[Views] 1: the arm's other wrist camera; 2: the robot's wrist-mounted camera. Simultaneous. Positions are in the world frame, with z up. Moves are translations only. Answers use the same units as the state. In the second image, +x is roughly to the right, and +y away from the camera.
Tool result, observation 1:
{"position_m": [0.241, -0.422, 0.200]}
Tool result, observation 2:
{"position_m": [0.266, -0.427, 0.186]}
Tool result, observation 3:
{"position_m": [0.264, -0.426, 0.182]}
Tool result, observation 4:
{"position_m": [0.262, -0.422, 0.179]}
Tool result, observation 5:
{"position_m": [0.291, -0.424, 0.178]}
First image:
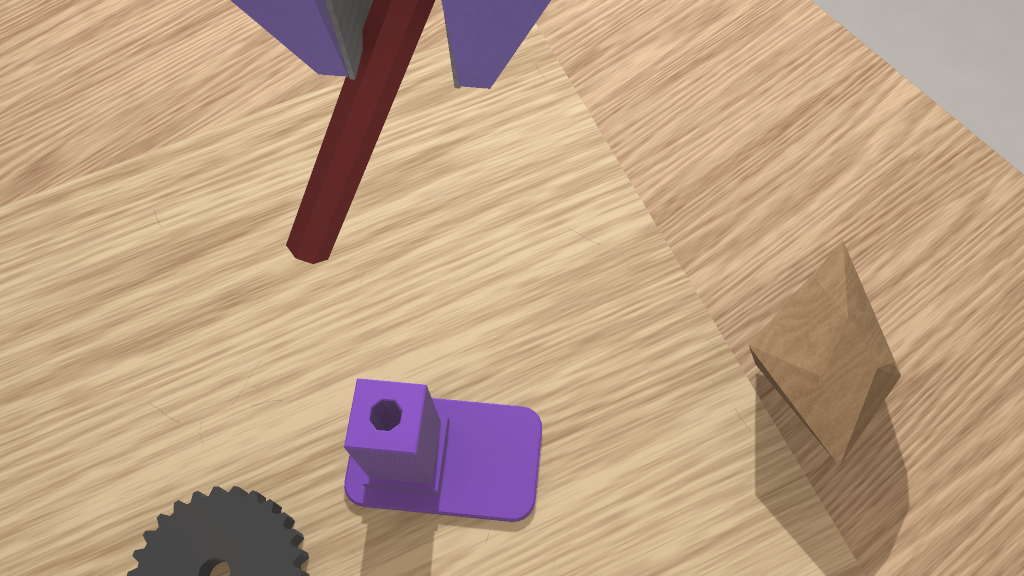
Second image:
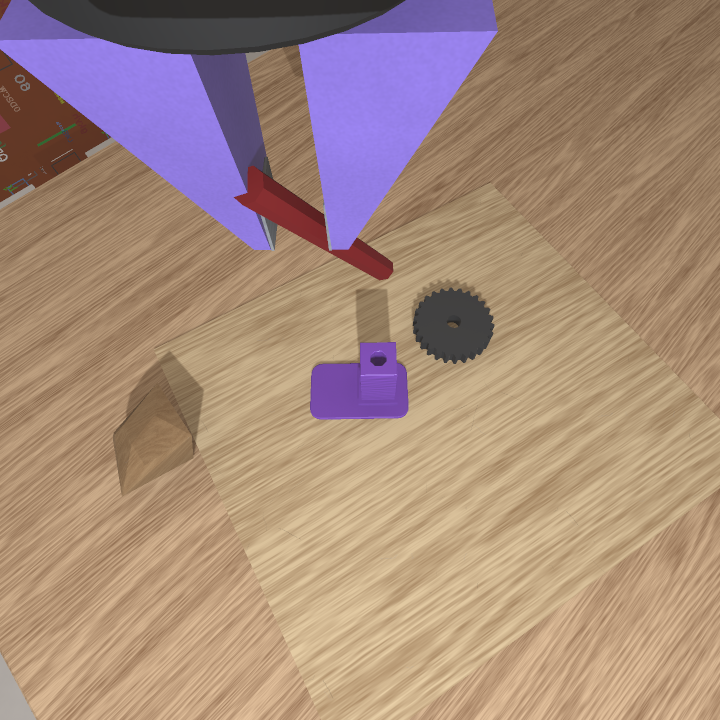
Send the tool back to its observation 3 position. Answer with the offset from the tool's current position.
[-0.027, -0.002, 0.004]
